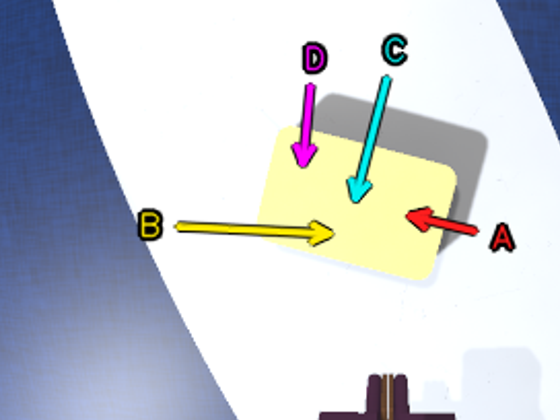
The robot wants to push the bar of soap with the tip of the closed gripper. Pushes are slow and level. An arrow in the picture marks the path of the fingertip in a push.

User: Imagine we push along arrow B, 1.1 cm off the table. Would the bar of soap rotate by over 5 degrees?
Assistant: Yes
